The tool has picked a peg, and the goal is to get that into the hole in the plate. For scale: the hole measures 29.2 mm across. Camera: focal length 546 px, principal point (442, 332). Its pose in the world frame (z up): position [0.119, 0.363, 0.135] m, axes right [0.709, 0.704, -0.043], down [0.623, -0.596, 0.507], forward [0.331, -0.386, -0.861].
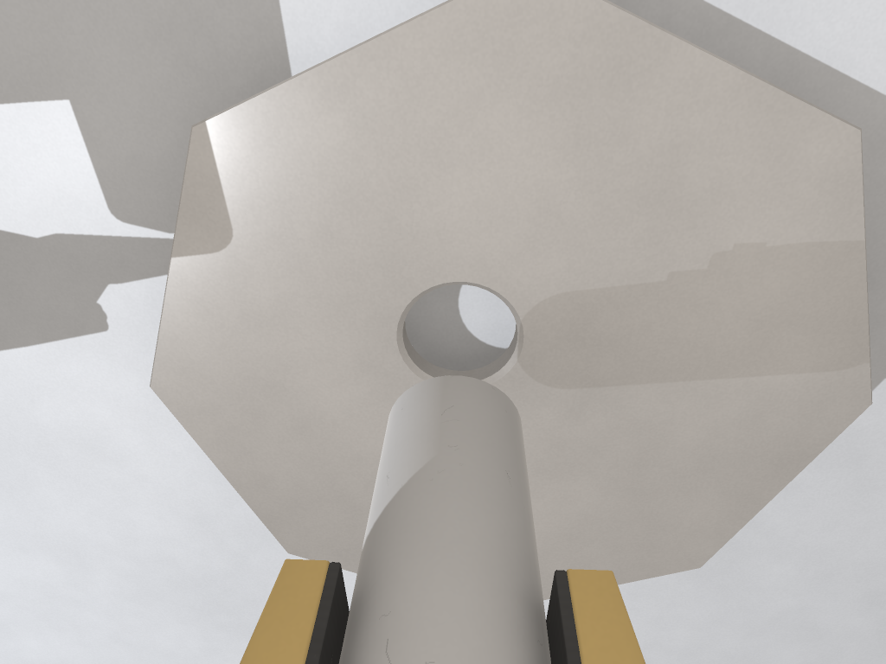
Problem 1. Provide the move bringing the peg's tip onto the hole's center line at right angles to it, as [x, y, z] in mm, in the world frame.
[-2.5, 3.3, 0.0]
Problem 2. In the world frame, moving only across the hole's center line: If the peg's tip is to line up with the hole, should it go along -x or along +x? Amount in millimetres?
2.5 mm -x
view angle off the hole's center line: 31°
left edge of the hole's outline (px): (402, 337)
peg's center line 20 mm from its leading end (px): (451, 505)
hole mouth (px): (459, 339)
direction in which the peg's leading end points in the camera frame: [0.04, -0.51, 0.86]
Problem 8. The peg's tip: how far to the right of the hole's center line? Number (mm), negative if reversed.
-0.5
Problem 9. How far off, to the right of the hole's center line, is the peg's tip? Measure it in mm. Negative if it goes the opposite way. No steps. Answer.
-0.5
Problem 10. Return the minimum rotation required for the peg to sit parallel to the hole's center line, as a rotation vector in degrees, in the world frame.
[0, 0, 0]
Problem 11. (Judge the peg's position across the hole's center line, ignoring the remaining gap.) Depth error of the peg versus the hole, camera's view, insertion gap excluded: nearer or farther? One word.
farther
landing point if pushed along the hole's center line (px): (457, 352)
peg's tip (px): (454, 430)
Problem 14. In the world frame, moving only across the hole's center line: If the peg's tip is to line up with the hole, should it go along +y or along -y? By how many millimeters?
3.3 mm +y
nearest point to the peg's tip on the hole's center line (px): (457, 415)
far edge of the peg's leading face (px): (452, 478)
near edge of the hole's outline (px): (461, 287)
